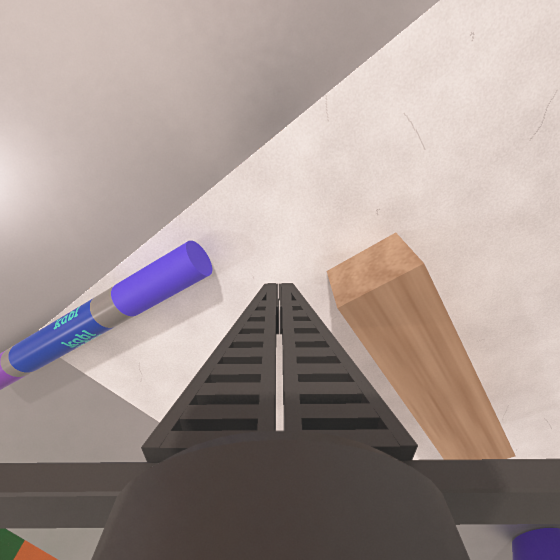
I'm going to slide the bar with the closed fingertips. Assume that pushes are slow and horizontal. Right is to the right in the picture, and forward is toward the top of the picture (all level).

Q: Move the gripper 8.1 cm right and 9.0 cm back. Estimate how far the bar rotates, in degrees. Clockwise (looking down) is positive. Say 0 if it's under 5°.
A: 0

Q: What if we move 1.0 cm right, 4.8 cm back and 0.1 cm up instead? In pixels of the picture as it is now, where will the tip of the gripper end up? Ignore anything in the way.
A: (299, 378)

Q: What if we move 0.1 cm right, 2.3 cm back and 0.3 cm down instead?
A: (280, 335)

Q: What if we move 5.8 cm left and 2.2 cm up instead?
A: (110, 333)

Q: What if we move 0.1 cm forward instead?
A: (278, 295)

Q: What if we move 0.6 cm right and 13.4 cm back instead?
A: (289, 471)
